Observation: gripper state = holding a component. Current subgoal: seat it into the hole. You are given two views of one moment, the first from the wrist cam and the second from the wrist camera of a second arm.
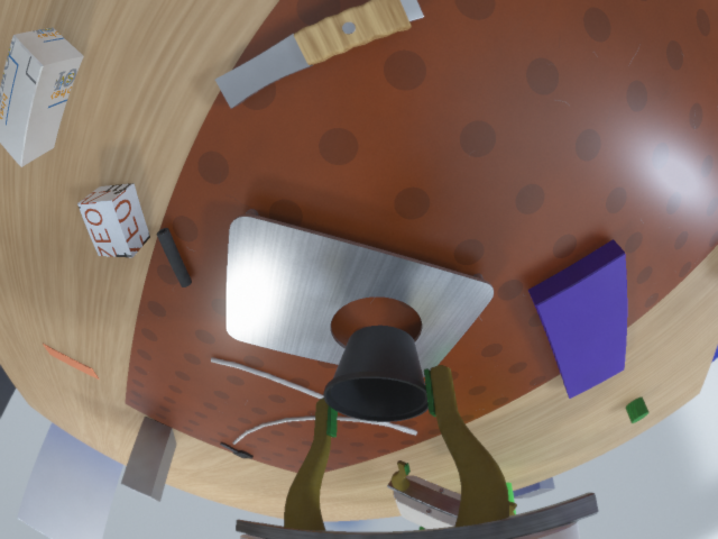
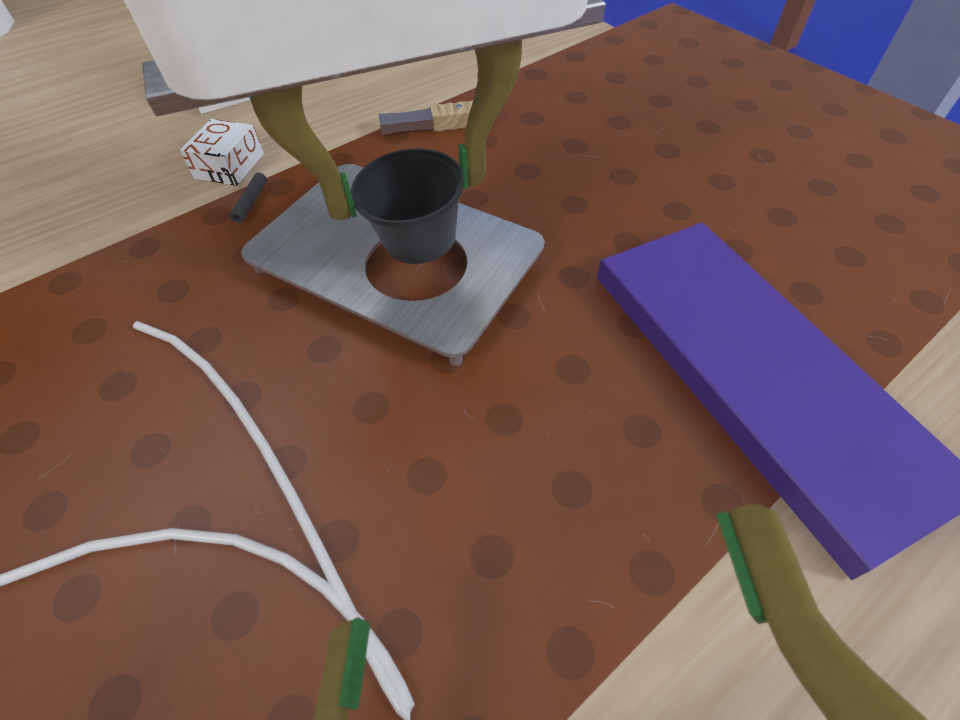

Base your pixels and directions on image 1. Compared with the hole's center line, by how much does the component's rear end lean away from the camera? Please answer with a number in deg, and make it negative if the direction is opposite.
2

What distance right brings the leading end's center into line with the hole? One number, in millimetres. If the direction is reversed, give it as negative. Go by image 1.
-2.2

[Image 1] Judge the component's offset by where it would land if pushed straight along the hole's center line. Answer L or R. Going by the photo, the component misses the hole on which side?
R

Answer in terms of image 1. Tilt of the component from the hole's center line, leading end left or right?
right

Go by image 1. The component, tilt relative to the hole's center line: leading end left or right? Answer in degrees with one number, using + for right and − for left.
4

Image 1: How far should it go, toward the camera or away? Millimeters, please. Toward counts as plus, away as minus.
-2.7 mm
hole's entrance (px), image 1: (376, 330)
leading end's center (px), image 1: (381, 346)
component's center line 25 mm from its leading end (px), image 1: (377, 399)
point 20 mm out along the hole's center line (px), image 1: (376, 366)
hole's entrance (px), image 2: (416, 262)
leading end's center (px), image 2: (420, 237)
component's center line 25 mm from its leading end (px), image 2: (407, 186)
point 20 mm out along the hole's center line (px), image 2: (410, 224)
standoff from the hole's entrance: 11.3 mm
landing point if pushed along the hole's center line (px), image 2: (422, 258)
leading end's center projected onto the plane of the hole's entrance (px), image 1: (381, 326)

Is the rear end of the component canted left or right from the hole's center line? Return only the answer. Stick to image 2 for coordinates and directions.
left
